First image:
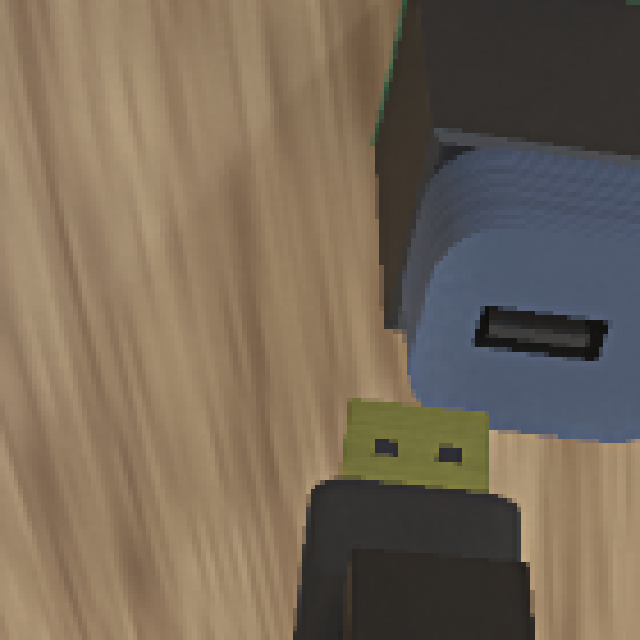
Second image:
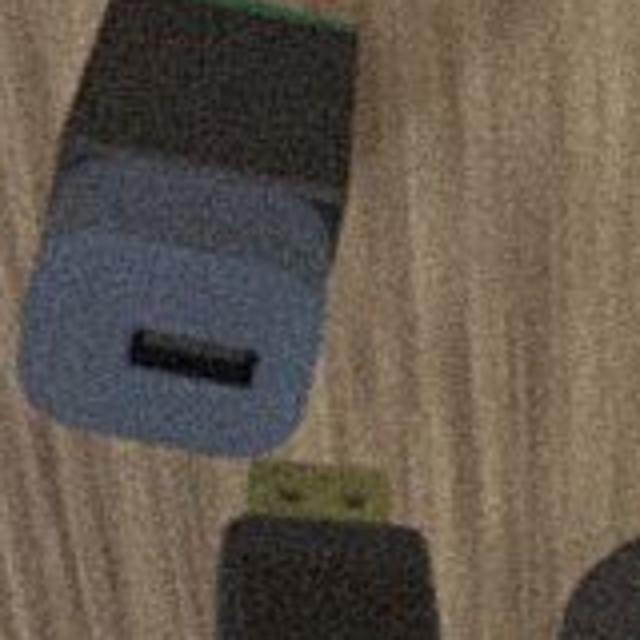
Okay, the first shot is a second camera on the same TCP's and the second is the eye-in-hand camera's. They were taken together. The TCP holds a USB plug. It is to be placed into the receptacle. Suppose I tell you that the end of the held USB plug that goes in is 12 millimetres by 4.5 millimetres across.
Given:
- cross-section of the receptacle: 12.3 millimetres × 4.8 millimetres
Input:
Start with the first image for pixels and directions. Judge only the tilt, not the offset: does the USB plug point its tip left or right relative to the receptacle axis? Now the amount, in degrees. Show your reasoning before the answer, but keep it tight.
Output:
Tip at [416, 421]
10 mm back along its center line: [412, 507]
If it were straight, that would be at [422, 499]
The difference has a component of 11.0 px left
At about 12.3 px/mm, that's 11.0 / 12.3 = 0.9 mm
Its rear end leans asin(0.9 / 10) = 5° that way, so its tip points right
=> Right, 5 deg
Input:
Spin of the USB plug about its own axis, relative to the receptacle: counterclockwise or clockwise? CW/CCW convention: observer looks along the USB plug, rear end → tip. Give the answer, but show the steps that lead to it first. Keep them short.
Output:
Across its tip, its midline runs from [346, 414] to [485, 429]
Matched to the receptacle, that would run from [347, 410] to [484, 433]
So it's rolled about 4° counterclockwise
=> Counterclockwise
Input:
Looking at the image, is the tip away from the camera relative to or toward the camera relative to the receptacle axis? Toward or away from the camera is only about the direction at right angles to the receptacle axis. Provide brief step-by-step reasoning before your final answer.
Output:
The first image: tip at [416, 421], receptacle at [541, 334]
The second image: tip at [315, 482], receptacle at [192, 359]
Let g be the gap along the axis, d the offset away from the first image's camera, and s the offset to the right in the first image
s ≈ -12.1 mm
In the first image it looks 5.6 mm out along the axis: 0.61 g + 0.79 d + 0.05 s = 5.6
In the second image it looks 8.9 mm out along the axis: 0.6 g - 0.77 d + 0.23 s = 8.9
Solving: g = 14.8 mm, d = -3.6 mm
=> Toward
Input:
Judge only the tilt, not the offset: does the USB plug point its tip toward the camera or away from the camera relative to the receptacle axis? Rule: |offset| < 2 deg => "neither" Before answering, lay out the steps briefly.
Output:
Tip at [416, 421]
10 mm back along its center line: [412, 507]
If it were straight, that would be at [422, 499]
The difference has a component of 6.7 px away from the camera
At about 8.99 px/mm, that's 6.7 / 8.99 = 0.7 mm
Its rear end leans asin(0.7 / 10) = 4° that way, so its tip points toward the camera
=> Toward
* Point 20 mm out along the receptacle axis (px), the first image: [566, 474]
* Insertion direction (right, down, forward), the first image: [-0.05, -0.45, 0.89]
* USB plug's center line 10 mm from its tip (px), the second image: [319, 550]
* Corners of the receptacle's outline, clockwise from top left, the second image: [131, 326], [260, 351], [251, 391], [124, 365]
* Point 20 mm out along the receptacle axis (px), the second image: [167, 495]
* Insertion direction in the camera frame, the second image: [0.05, -0.43, 0.90]
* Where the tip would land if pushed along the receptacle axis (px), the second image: [323, 381]
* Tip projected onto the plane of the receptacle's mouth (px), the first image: [409, 319]
